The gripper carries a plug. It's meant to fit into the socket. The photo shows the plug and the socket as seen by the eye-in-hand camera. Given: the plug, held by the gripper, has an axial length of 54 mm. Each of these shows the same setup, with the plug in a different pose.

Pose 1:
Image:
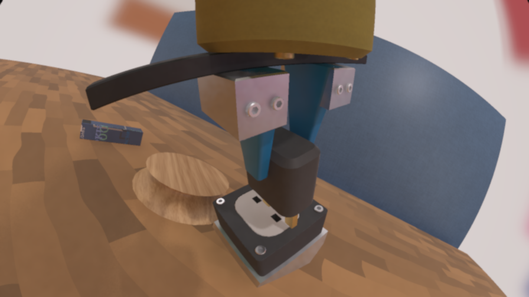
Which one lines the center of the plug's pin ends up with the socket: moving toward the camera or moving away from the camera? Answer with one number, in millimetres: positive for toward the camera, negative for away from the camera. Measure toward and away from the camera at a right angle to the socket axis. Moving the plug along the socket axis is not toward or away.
-10.2
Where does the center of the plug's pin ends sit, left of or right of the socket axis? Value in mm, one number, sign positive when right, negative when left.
+8.4
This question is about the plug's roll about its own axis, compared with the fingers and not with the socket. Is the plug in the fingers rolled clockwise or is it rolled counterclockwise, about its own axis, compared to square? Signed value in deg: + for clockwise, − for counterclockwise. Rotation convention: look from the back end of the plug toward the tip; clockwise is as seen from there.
0
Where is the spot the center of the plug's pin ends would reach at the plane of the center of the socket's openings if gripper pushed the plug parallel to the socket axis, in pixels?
(278, 219)
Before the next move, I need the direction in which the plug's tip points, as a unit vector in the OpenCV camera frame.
[0.05, 0.83, 0.56]

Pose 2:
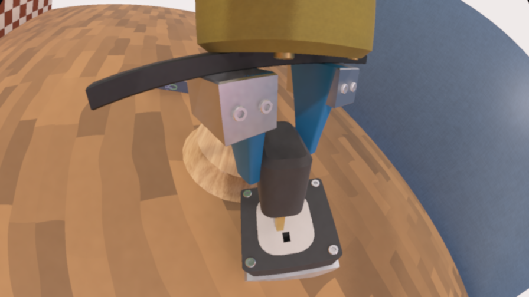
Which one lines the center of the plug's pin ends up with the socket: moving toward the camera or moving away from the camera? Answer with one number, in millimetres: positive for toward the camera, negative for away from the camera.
+4.5
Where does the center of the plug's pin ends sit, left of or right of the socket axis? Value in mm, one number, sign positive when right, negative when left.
-4.2
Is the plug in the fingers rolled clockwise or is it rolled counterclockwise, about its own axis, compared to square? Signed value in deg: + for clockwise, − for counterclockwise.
+30
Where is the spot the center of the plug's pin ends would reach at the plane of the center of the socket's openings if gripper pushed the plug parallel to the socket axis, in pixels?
(276, 216)
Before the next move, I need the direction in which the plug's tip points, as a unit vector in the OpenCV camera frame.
[0.00, 0.83, 0.56]

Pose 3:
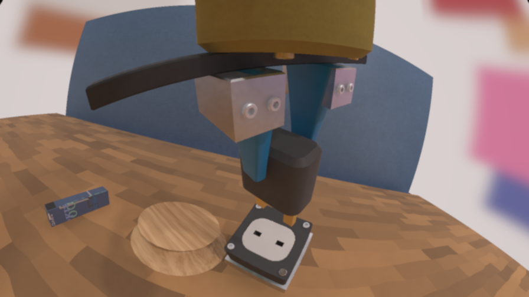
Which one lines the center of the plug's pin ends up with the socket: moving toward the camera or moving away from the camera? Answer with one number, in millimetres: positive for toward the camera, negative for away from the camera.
-6.8
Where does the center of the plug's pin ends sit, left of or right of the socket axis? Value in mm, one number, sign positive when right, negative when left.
+5.3
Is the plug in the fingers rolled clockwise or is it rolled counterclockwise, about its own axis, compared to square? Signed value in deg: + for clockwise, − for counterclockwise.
-12
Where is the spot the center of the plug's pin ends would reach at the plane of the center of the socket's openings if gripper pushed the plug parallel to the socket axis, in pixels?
(274, 245)
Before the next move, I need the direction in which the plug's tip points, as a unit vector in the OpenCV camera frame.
[0.00, 0.83, 0.56]
